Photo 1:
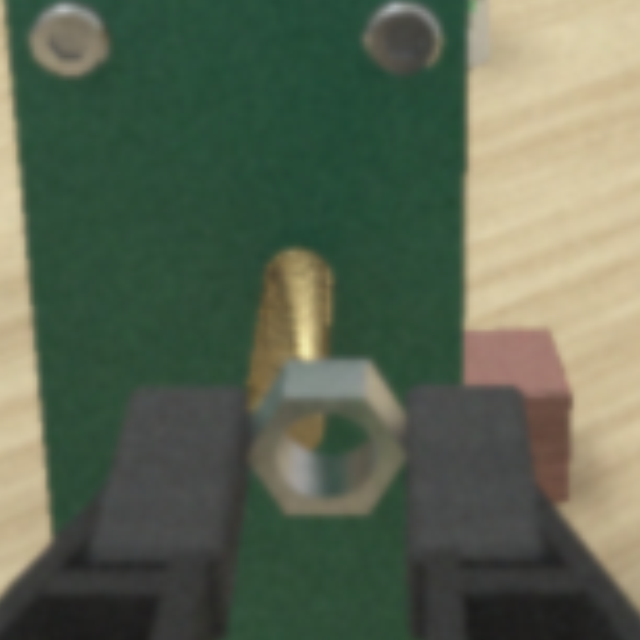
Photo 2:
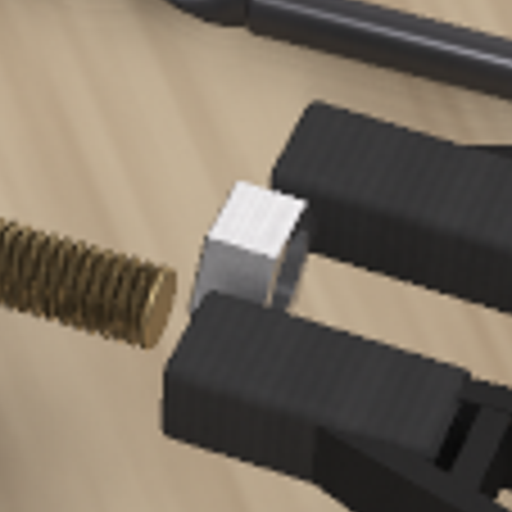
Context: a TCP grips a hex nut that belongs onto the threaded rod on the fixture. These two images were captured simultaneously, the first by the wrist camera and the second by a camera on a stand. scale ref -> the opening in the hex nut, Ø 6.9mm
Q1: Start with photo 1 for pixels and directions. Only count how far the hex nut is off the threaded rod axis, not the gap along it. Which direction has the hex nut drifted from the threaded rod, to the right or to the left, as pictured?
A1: It has drifted to the right.
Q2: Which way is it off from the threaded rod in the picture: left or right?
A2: Right
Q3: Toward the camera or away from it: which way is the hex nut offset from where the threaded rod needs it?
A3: Toward
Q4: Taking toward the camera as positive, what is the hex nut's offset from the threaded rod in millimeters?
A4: 2.9 mm
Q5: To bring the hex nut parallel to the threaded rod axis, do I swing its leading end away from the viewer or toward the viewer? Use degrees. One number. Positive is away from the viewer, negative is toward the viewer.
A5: 0.9
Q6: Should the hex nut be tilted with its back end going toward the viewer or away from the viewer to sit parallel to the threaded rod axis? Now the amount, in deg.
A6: toward, 0.9°
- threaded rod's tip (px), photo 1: [283, 428]
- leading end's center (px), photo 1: [329, 414]
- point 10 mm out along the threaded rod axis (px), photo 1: [275, 510]
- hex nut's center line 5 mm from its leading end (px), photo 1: [326, 455]
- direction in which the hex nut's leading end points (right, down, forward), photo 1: [-0.01, -0.36, 0.93]
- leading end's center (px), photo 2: [215, 257]
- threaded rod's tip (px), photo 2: [162, 309]
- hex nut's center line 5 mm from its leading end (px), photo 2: [285, 279]
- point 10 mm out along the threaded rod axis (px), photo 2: [303, 351]
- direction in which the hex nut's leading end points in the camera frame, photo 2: [-0.95, -0.28, 0.17]
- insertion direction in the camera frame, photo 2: [-0.95, -0.26, 0.17]
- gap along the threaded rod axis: 2.4 mm
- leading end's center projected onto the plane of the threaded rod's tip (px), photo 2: [182, 247]
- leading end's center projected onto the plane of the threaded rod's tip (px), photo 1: [330, 396]
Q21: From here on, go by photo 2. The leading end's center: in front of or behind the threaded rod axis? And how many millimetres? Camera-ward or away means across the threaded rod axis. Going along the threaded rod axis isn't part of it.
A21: behind, 0.3 mm
